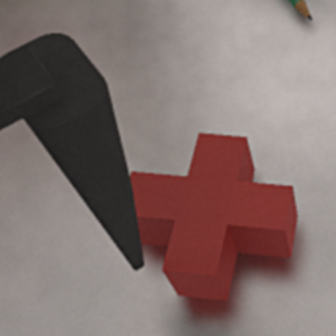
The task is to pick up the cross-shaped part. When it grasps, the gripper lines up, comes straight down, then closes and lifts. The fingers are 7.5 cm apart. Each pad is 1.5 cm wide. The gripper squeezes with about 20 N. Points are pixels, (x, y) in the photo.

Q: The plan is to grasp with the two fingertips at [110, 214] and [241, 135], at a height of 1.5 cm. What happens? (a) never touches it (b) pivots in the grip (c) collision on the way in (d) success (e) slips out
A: e
